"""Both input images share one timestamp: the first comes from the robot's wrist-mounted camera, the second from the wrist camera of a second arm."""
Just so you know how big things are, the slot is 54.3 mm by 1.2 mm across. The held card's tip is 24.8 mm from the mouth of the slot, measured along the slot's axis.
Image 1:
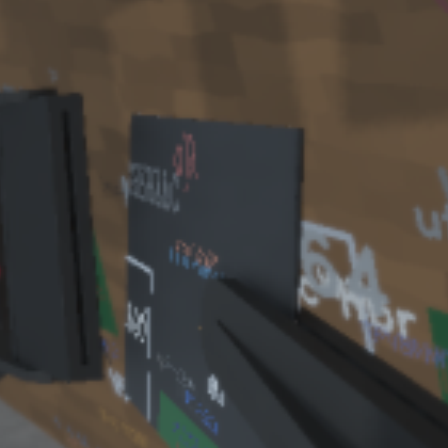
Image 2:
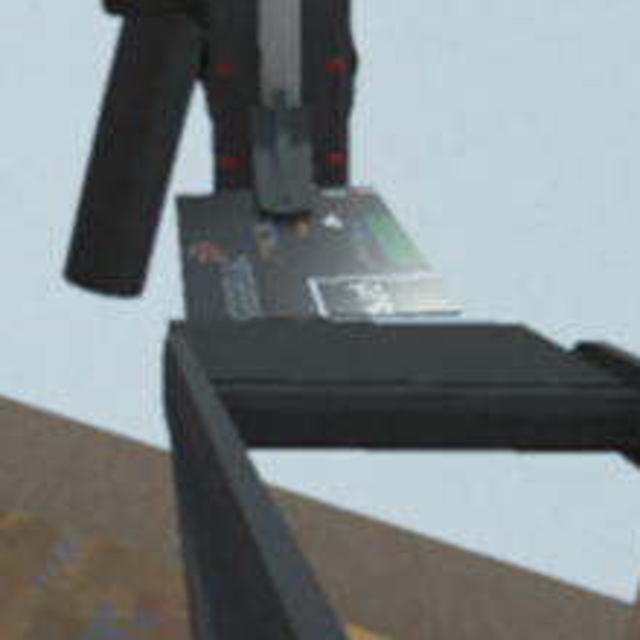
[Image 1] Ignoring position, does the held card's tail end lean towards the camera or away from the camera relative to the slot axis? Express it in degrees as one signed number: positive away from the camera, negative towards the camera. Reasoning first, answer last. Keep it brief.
Tip at (129, 254)
30 mm back along its center line: (170, 279)
If it were straight, that would be at (199, 262)
The difference has a component of 26.1 px towards the camera
At about 5.66 px/mm, that's 26.1 / 5.66 = 4.6 mm
Its tail end leans asin(4.6 / 30) = 9° that way, so its tip points away from the camera
So: -9

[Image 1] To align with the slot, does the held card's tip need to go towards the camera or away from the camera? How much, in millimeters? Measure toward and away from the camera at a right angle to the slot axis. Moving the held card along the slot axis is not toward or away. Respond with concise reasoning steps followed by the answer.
Image 1: tip at (129, 254), slot at (75, 236)
Image 2: tip at (322, 317), slot at (343, 343)
Let g be the gap along the axis, d the offset away from image 1's camera, and s the offset downward in image 1
s ≈ 2.3 mm
In image 1 it looks 10.4 mm out along the axis: 0.34 g + 0.94 d - 0.01 s = 10.4
In image 2 it looks 6.3 mm out along the axis: 0.37 g - 0.75 d - 0.55 s = 6.3
Solving: g = 24.8 mm, d = 2.1 mm
So: 2.1 mm towards

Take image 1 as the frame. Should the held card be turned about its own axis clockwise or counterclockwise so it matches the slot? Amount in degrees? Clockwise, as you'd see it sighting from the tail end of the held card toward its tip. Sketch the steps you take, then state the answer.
Across its tip, its midline runs from (126, 386) to (132, 121)
Matched to the slot, that would run from (136, 385) to (121, 121)
So it's rolled about 5° clockwise
So: 5° counterclockwise

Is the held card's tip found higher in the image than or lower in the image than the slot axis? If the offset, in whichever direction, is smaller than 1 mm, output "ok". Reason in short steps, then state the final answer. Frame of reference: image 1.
Tip at (129, 254), slot at (75, 236)
Gap along the axis ≈ 24.8 mm
Pushed straight in, it lands at (83, 248)
Its miss has a component of 11.0 px down in the image
Scale that way ≈ 4.7 px/mm
Offset = 11.0 / 4.7 = 2.3 mm
So: lower

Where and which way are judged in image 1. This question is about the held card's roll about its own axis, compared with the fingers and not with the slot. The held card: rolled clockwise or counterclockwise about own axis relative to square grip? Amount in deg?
0°

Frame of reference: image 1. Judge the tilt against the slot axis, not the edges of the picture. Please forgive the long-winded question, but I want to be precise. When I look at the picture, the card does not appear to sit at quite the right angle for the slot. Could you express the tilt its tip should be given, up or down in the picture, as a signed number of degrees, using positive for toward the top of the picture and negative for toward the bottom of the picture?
-6°

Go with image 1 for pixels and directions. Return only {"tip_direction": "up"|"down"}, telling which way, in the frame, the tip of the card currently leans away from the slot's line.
{"tip_direction": "up"}
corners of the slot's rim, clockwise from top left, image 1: (63, 115), (68, 115), (88, 359), (82, 360)
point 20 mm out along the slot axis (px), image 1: (110, 240)
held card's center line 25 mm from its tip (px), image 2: (304, 271)
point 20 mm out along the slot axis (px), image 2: (315, 315)
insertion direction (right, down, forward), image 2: [0.02, 0.14, -0.99]
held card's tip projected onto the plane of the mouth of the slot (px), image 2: (358, 352)

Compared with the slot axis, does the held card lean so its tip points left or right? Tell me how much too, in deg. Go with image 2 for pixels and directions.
5° left
